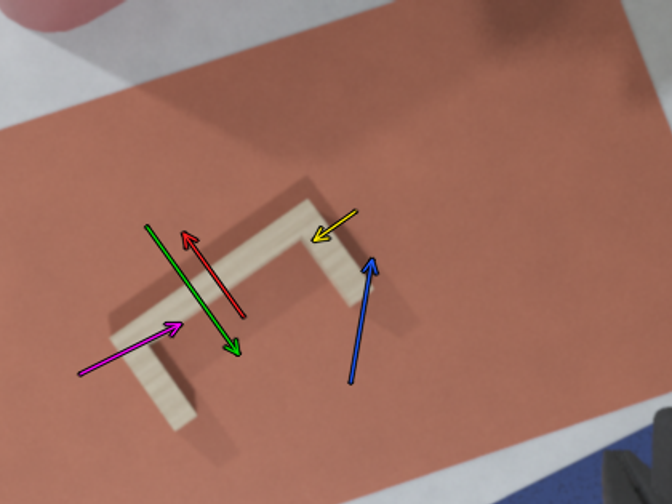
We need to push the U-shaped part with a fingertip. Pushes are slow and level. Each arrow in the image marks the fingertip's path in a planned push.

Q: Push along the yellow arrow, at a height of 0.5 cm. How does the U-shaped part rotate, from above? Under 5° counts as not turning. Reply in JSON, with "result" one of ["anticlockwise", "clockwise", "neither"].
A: {"result": "neither"}
